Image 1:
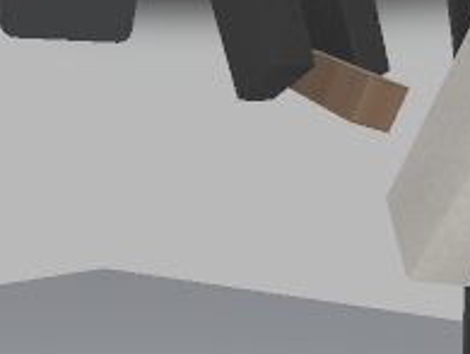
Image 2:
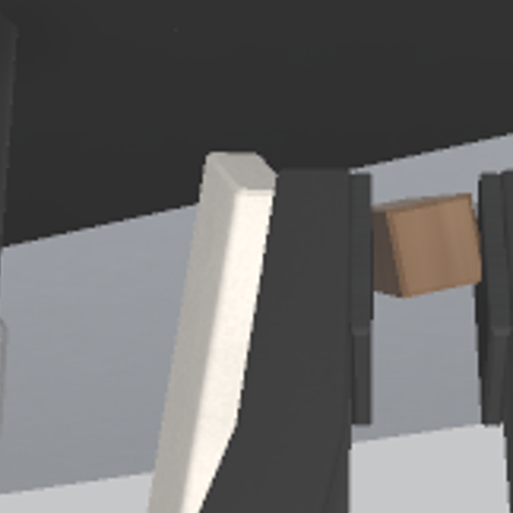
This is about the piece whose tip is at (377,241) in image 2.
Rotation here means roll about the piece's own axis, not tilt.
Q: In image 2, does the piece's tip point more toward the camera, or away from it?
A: away
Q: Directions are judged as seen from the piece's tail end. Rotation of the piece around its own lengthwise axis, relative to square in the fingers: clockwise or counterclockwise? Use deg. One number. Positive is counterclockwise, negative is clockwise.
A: 11
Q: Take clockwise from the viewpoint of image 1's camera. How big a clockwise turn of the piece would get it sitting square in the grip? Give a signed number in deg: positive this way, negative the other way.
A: -11
